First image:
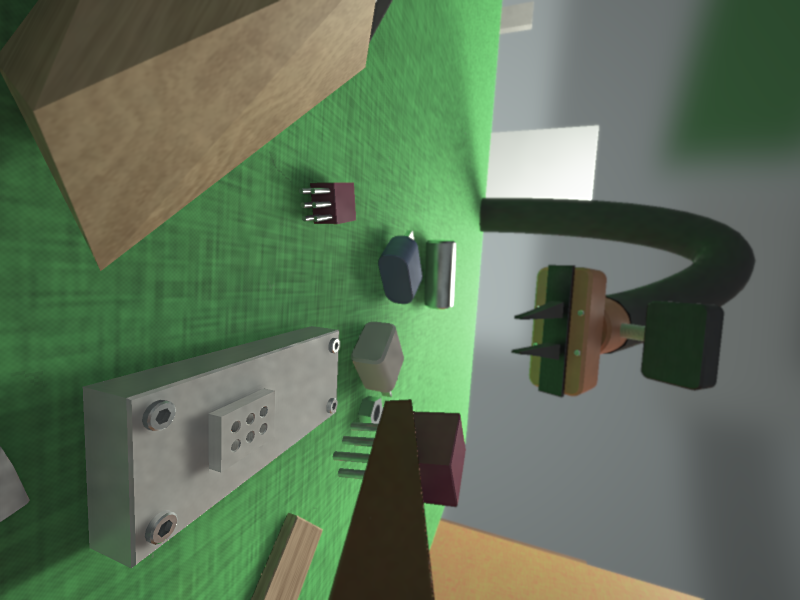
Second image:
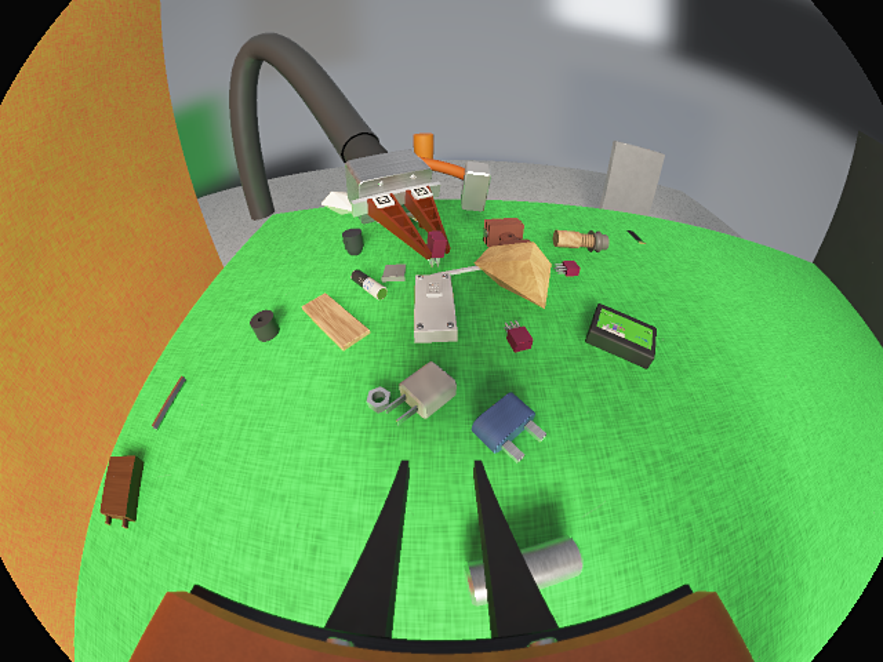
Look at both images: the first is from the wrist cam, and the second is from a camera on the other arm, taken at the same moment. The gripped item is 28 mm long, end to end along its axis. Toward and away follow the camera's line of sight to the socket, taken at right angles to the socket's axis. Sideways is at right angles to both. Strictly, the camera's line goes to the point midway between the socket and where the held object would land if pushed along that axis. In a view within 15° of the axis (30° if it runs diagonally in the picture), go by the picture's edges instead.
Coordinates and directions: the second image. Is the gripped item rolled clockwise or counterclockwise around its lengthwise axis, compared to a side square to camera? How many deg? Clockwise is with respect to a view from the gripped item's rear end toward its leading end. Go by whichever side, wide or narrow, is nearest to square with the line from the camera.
Unclear from this view: somewhere between 8° counterclockwise and 51° counterclockwise. I'd look again from closer, or from another side.
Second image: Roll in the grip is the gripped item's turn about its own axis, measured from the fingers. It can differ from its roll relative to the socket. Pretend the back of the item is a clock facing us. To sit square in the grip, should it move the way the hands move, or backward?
It should move backward, 12°.
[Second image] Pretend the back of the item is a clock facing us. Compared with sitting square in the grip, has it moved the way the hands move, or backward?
It has moved the way the hands move, 12°.
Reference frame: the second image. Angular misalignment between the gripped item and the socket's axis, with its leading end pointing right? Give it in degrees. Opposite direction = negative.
-9
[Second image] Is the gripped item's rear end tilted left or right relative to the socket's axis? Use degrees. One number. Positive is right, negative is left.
9
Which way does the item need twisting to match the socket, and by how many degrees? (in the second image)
Clockwise, 16°
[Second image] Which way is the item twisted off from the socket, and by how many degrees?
Counterclockwise, 16°
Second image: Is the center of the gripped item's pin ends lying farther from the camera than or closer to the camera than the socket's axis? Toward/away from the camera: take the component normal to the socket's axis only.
Closer
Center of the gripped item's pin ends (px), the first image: (346, 448)
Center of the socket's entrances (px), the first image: (250, 428)
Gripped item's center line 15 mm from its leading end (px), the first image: (403, 452)
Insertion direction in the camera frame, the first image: [-0.94, -0.09, 0.32]
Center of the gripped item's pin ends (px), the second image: (433, 263)
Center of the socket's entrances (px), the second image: (433, 287)
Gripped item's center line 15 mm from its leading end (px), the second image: (435, 248)
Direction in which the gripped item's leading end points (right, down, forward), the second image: [-0.15, 0.70, 0.70]
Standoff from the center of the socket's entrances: 28 mm
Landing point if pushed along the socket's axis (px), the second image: (433, 288)
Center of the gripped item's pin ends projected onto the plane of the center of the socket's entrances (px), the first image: (255, 425)
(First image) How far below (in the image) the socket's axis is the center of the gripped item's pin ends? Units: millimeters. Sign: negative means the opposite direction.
-1
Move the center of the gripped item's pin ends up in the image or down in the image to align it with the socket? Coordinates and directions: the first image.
Down
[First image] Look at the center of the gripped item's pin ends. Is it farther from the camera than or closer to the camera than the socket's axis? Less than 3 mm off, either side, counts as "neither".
neither
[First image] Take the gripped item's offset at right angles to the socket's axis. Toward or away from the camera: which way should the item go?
Toward the camera
